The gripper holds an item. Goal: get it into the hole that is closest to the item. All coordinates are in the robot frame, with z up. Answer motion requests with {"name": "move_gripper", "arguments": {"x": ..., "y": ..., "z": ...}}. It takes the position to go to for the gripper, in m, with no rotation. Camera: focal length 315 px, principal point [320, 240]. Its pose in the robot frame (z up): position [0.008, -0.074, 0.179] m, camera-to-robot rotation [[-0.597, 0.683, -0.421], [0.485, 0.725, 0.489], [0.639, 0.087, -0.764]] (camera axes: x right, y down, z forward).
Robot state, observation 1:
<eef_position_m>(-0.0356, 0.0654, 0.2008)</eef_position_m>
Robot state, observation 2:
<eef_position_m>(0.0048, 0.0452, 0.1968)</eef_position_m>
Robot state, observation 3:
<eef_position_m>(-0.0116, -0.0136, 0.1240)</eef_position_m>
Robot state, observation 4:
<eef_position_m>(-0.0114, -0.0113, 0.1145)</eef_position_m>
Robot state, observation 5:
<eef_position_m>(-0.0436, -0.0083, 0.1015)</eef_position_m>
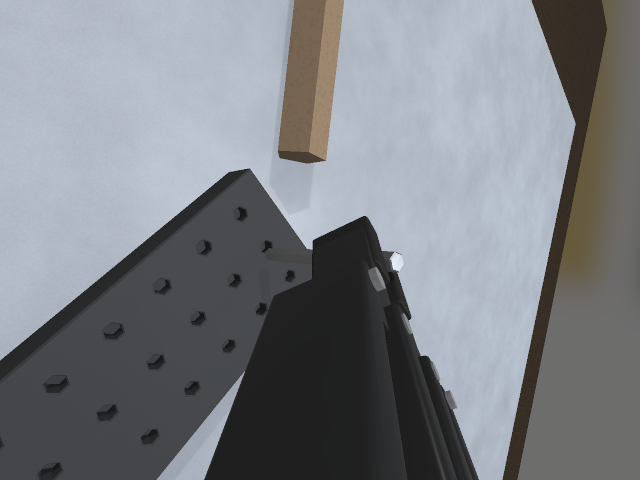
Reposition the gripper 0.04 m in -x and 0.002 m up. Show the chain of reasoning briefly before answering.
Now at (-0.0436, -0.0083, 0.1015)
Move by (-0.0400, 0.0000, 0.0020)
x: -0.0436 - 0.0400 = -0.0836
y: -0.0083 + 0.0000 = -0.0083
z: 0.1015 + 0.0020 = 0.1035
Answer: {"name": "move_gripper", "arguments": {"x": -0.0836, "y": -0.0083, "z": 0.1035}}
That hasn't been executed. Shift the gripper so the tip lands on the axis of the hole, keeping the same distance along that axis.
{"name": "move_gripper", "arguments": {"x": -0.0484, "y": -0.0074, "z": 0.1015}}
